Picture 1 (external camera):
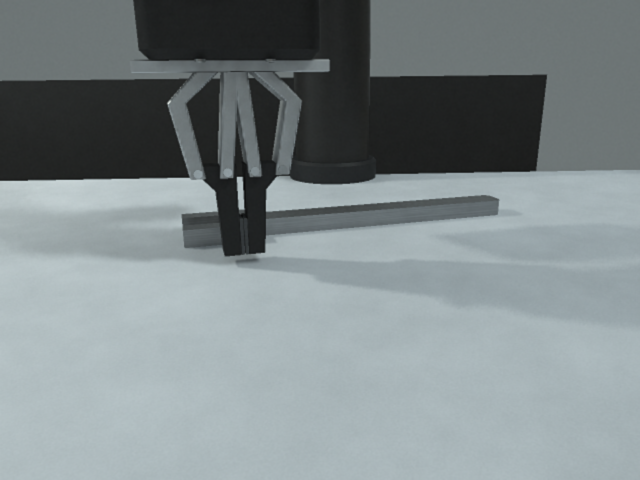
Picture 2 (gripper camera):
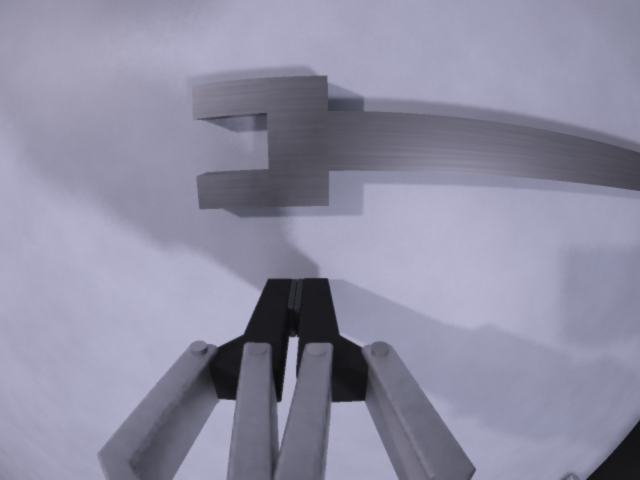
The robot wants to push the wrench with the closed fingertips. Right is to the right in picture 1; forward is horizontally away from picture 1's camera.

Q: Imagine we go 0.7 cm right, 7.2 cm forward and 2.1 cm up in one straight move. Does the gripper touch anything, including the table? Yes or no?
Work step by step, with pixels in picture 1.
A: Path of the gripper's tip: (244, 251) to (267, 188)
Height above the table: 0.6 cm to 2.7 cm
Nothing is in the way.
Answer: No
